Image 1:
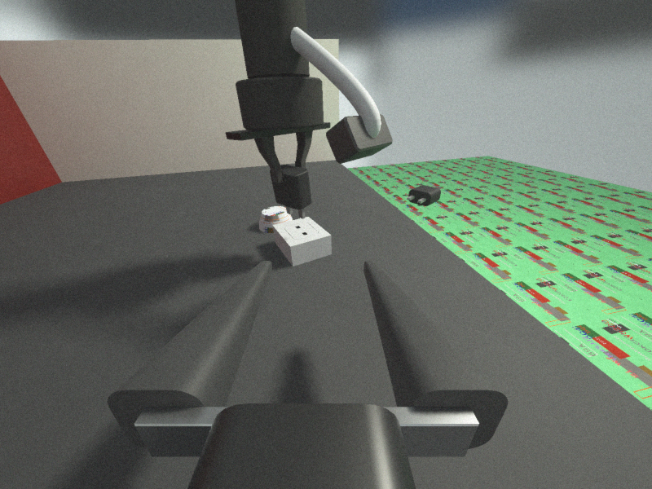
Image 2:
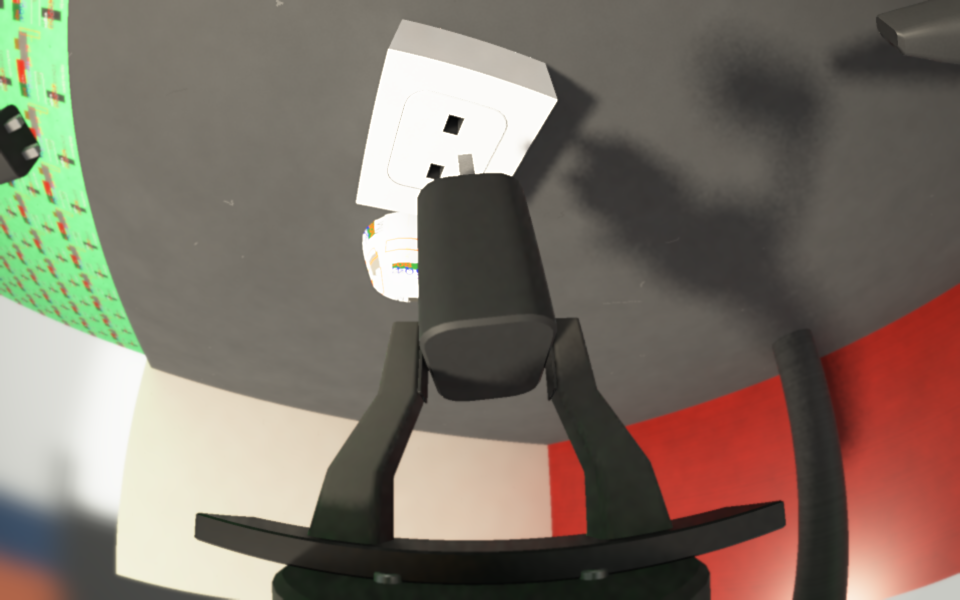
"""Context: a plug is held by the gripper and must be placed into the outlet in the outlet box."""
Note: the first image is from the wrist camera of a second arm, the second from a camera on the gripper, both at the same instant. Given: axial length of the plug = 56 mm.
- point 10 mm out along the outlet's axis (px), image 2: [442, 168]

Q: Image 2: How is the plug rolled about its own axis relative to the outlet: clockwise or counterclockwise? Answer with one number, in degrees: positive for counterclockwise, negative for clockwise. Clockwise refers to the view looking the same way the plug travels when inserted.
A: +22

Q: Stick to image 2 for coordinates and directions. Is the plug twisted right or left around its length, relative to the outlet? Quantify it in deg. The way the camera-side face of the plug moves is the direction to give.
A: 22 degrees left

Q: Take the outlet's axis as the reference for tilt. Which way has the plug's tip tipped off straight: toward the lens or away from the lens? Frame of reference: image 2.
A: Away from the lens, by 2°.
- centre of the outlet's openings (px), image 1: [301, 230]
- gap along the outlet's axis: 24 mm
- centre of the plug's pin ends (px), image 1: [295, 215]

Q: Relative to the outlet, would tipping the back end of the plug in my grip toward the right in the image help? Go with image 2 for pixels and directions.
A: No

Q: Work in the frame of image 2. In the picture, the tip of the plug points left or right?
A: left
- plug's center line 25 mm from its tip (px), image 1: [292, 196]
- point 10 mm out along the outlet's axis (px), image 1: [300, 223]

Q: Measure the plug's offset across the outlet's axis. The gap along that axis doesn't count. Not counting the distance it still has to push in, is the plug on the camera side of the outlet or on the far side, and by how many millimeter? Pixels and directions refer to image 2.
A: On the camera side, 3 mm.

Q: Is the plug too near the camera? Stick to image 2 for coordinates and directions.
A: Yes

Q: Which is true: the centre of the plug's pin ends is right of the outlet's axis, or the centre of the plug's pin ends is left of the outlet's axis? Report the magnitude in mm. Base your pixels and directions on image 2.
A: 8 mm right

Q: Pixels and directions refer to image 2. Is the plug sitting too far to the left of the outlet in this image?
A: No
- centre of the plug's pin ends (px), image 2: [467, 190]
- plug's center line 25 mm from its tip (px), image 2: [475, 255]
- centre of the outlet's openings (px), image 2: [443, 149]
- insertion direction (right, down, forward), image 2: [-0.01, -0.87, 0.50]
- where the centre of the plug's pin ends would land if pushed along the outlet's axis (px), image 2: [467, 142]
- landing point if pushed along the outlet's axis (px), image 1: [297, 233]

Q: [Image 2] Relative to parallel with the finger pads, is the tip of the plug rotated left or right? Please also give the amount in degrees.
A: 5 degrees left

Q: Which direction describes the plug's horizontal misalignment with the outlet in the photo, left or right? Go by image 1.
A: Left

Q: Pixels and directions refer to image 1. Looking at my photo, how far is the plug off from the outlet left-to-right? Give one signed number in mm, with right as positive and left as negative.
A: -5 mm

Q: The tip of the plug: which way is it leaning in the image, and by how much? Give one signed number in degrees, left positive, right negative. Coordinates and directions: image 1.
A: -3°

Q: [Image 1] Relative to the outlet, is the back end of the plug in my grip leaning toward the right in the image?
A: No
